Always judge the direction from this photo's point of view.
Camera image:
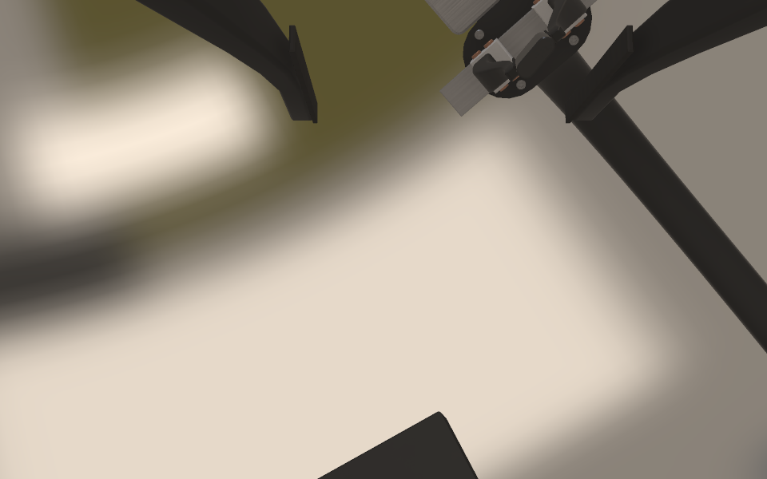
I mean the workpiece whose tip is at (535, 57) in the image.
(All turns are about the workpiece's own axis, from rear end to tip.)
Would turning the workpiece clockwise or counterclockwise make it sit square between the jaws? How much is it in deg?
9 degrees clockwise
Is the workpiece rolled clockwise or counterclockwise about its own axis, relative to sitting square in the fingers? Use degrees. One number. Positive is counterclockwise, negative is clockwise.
+9
